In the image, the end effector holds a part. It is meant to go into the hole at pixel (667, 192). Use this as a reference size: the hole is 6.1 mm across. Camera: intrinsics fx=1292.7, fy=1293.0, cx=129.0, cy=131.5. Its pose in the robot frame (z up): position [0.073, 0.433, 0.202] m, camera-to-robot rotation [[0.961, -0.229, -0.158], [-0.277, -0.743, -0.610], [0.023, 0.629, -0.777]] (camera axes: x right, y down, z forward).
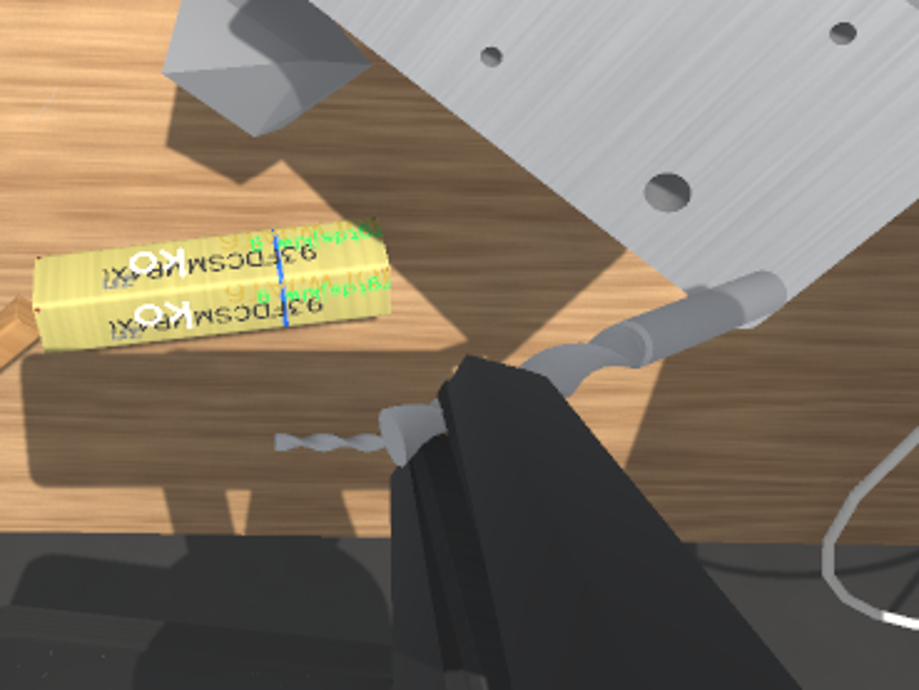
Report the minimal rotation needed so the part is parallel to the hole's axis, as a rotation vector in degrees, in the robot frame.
[17, 26, -4]
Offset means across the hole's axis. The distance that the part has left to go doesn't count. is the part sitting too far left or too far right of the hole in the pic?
too far right
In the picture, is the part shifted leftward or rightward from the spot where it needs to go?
It's shifted rightward.
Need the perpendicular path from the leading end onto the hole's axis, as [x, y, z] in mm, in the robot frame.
[-10.6, 4.7, -5.5]
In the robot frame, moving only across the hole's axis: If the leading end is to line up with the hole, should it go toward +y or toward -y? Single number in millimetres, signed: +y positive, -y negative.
+5
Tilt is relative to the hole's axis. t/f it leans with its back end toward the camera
true
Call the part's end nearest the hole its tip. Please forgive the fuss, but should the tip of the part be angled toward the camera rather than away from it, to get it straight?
Yes
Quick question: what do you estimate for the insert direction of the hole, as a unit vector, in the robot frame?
[0.31, -0.33, -0.89]
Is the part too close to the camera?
No.
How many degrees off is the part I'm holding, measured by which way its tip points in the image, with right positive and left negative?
27°
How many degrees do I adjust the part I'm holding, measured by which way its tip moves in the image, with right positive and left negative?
-27°
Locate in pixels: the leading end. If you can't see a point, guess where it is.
[767, 290]
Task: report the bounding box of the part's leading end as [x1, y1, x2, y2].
[750, 274, 784, 307]
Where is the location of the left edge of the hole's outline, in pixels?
[644, 192]
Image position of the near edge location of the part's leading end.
[769, 274]
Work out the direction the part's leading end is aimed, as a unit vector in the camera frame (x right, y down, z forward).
[0.78, -0.11, 0.62]
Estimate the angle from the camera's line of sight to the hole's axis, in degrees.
26
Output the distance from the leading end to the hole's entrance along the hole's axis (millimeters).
18
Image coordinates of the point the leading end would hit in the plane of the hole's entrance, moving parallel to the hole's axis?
[761, 226]
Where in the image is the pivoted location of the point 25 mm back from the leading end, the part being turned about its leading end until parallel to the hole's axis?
[777, 403]
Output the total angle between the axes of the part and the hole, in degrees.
31
